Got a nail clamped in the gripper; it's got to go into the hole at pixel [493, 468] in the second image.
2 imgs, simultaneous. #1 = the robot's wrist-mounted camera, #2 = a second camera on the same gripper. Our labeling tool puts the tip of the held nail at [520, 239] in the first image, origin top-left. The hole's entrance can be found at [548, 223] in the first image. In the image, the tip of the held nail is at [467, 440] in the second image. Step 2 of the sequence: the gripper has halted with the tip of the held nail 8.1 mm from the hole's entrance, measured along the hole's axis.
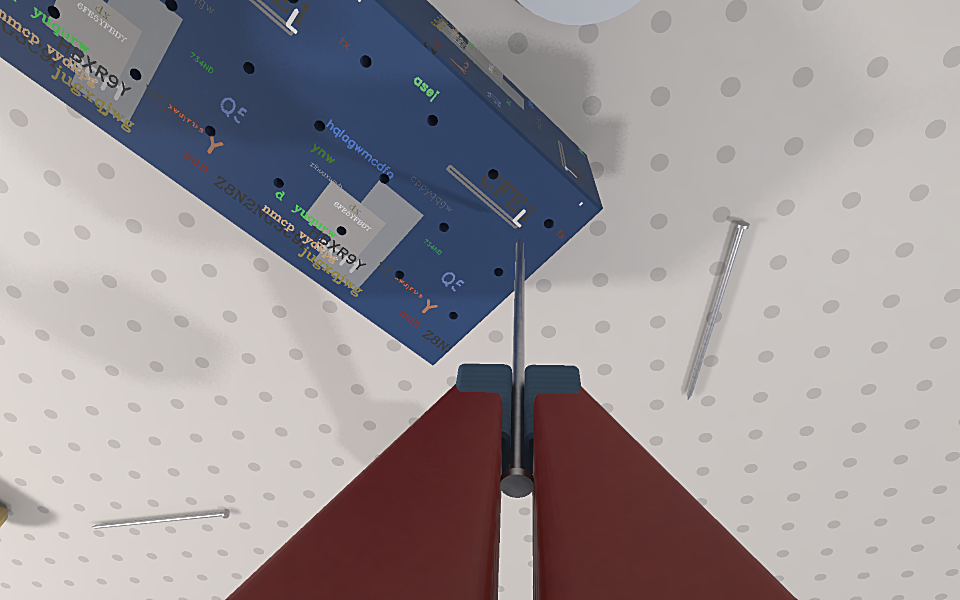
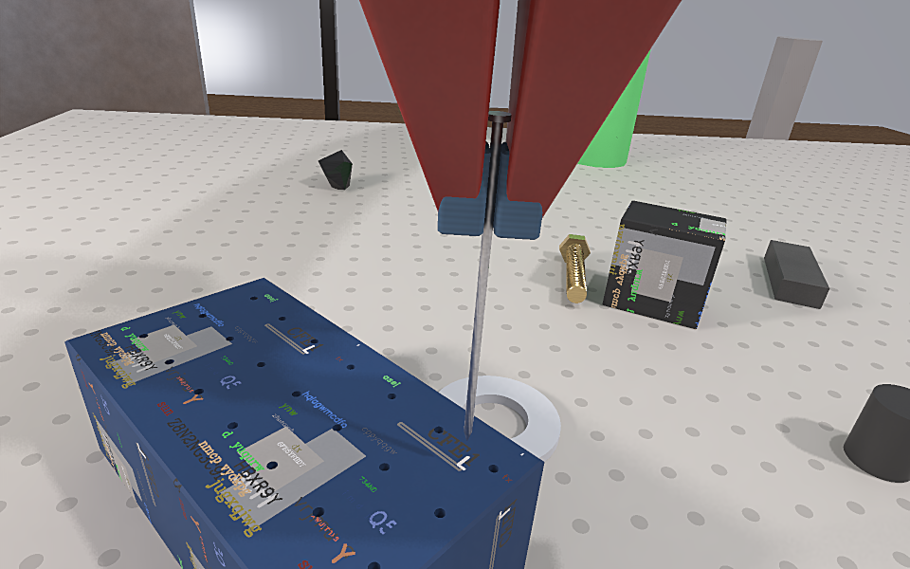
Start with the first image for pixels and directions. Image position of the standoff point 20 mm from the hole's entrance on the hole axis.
[552, 264]
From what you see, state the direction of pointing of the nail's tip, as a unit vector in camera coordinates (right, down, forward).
[0.05, -0.53, 0.85]
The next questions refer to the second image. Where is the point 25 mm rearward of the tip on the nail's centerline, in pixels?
[476, 343]
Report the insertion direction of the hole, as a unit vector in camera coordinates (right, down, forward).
[-0.07, 0.88, 0.48]
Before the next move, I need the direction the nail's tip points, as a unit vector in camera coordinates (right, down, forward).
[-0.07, 0.88, 0.48]
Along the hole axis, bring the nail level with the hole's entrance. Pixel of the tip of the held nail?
[464, 467]
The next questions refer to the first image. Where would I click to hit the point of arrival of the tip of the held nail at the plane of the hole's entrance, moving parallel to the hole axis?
[520, 224]
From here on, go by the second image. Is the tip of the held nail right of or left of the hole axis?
Left
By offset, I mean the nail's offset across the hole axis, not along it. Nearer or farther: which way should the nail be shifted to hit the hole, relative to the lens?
Farther
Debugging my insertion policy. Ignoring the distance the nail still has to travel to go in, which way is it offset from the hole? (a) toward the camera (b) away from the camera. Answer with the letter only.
a
